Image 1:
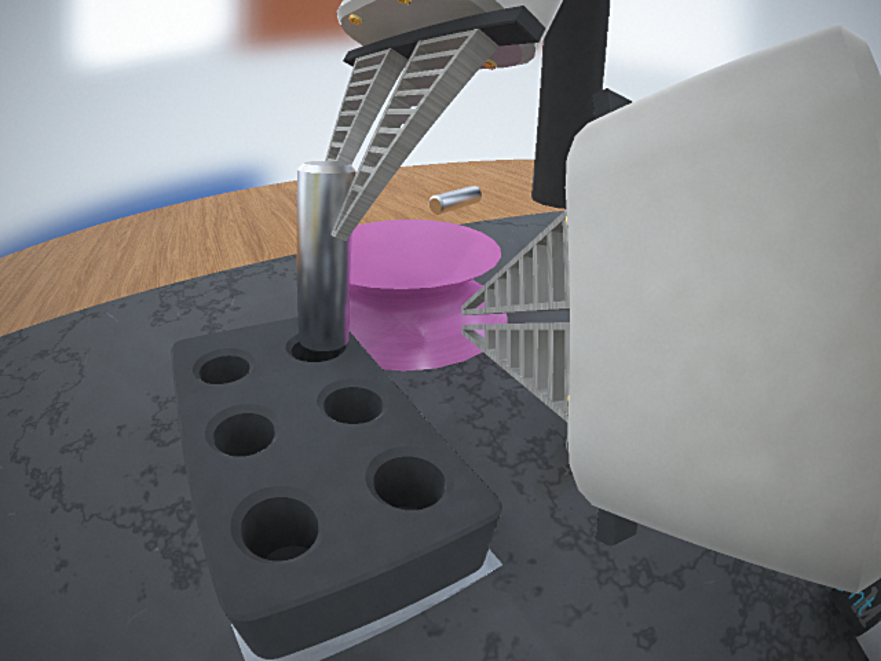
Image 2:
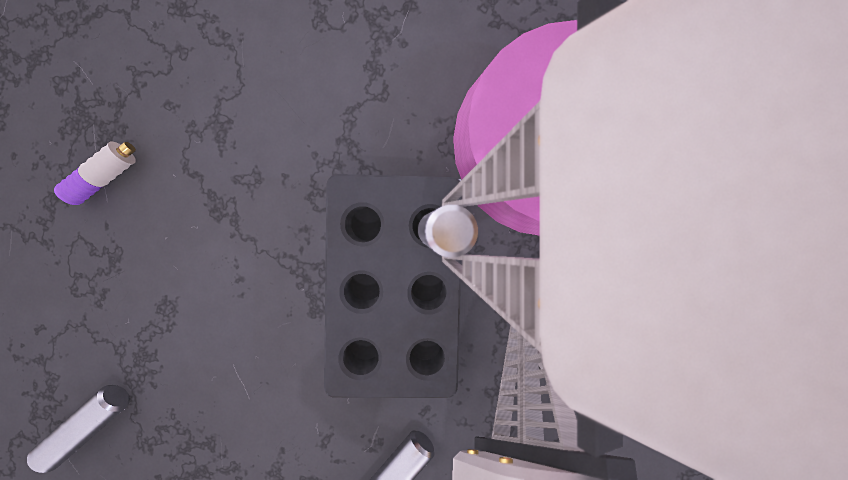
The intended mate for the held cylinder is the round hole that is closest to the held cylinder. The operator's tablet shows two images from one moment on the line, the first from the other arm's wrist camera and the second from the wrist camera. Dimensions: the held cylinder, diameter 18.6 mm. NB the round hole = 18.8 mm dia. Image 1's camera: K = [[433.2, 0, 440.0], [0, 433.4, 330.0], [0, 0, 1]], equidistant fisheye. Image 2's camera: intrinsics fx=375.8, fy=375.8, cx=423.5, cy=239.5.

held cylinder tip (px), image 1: [324, 342]
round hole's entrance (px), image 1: [315, 345]
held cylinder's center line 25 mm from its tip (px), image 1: [323, 279]
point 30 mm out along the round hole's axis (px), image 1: [313, 269]
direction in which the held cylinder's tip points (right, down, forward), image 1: [-0.11, 0.88, 0.46]
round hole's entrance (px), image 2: [430, 225]
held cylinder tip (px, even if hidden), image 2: [435, 229]
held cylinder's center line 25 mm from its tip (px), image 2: [440, 230]
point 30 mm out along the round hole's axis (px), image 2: [434, 226]
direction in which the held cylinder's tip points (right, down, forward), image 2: [-0.06, -0.03, 1.00]
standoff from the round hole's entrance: 1.6 mm
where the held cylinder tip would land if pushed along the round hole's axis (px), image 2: [435, 229]
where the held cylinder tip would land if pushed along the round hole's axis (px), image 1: [324, 346]
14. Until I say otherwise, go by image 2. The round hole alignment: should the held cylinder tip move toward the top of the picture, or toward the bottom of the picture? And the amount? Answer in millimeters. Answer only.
2.0 mm up
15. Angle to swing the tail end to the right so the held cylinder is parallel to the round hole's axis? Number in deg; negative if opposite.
-1
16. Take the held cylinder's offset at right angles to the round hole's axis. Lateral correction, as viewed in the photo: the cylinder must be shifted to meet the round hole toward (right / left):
Left
